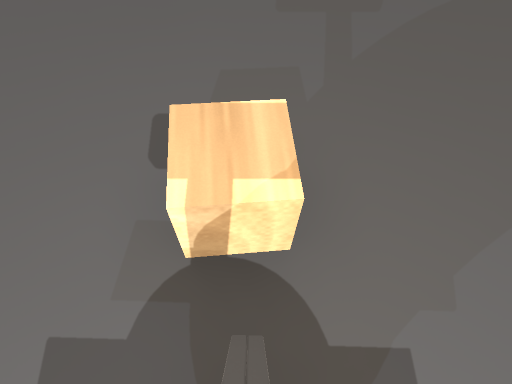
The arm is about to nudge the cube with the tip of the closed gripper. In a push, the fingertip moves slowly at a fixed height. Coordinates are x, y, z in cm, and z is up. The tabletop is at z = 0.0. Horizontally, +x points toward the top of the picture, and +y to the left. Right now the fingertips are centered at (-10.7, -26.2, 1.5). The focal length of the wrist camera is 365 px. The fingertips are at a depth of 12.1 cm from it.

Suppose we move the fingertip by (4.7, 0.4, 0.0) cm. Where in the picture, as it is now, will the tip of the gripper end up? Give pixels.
(237, 223)

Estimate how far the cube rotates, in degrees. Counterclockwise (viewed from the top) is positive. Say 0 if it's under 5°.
0
